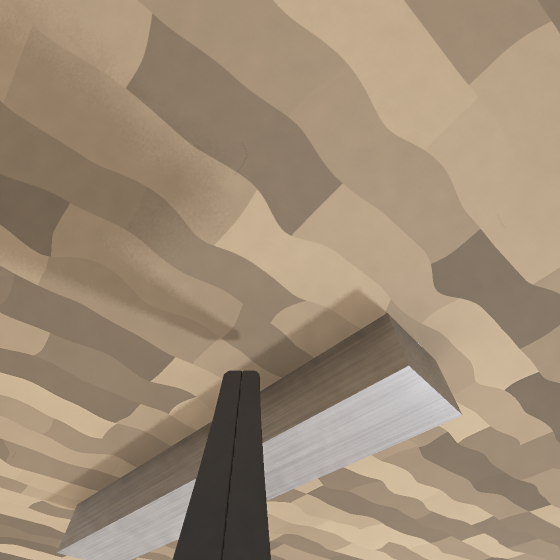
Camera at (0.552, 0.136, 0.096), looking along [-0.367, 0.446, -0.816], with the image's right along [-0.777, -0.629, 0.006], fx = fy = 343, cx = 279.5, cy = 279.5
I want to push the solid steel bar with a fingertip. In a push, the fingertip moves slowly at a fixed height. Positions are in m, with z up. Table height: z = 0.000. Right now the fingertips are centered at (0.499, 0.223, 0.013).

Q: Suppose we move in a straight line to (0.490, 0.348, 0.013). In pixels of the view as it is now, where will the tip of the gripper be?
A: (119, 500)

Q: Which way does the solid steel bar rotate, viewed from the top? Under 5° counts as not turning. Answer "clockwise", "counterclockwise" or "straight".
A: straight

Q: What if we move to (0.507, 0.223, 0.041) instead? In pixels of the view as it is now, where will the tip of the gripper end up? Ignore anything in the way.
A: (211, 438)
